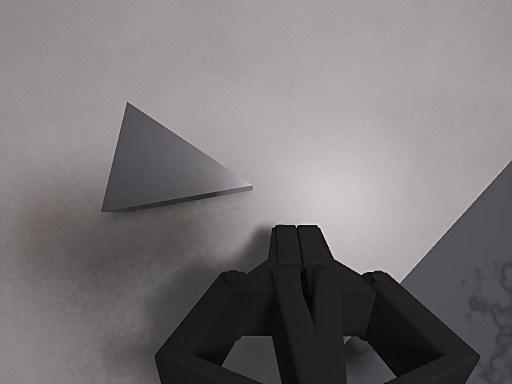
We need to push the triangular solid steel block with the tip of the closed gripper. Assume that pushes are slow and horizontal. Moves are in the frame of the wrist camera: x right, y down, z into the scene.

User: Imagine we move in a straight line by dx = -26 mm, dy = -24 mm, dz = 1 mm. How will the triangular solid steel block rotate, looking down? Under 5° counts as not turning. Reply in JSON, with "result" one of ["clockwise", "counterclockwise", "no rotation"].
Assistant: {"result": "counterclockwise"}

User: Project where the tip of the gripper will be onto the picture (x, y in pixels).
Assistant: [223, 183]

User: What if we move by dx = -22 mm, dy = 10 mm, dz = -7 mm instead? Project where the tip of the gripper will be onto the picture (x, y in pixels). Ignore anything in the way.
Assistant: [234, 280]
